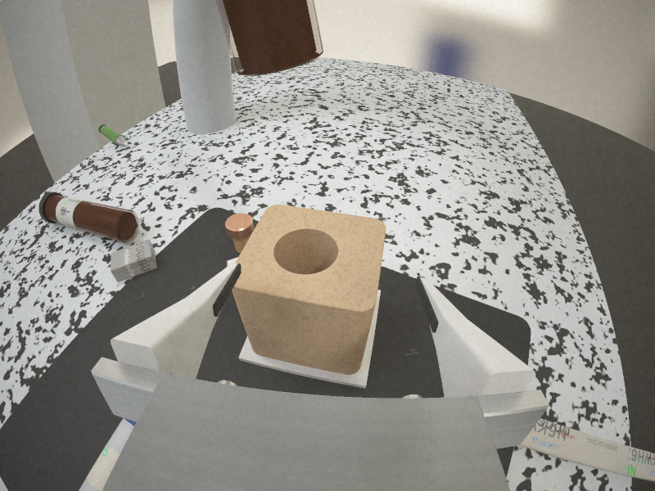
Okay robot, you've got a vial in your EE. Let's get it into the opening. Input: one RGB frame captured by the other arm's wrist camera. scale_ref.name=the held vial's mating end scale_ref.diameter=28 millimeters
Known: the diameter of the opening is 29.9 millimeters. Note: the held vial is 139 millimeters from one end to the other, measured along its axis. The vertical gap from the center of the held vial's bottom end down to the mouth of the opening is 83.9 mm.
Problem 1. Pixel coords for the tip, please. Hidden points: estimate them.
(280, 62)

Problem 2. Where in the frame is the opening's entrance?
(305, 250)

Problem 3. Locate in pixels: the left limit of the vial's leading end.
(241, 72)

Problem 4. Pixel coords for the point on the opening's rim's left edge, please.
(273, 252)

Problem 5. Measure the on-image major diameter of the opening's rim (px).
65 px

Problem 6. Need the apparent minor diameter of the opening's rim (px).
45 px

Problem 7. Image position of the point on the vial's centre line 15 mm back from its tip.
(269, 18)

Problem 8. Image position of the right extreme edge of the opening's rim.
(337, 247)

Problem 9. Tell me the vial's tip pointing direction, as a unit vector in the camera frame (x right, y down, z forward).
[0.16, 0.68, 0.72]

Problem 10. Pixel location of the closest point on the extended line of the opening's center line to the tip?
(300, 60)

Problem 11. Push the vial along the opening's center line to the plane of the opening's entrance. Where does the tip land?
(292, 252)

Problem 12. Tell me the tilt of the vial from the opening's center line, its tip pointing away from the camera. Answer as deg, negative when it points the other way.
1

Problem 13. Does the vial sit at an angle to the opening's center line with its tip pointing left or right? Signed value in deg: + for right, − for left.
11

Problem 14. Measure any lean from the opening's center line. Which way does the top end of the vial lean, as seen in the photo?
Left

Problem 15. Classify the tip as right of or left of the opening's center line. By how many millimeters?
left, 6.4 mm

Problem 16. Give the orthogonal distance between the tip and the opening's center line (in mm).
6.4 mm

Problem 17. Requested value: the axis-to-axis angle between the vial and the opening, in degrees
11°
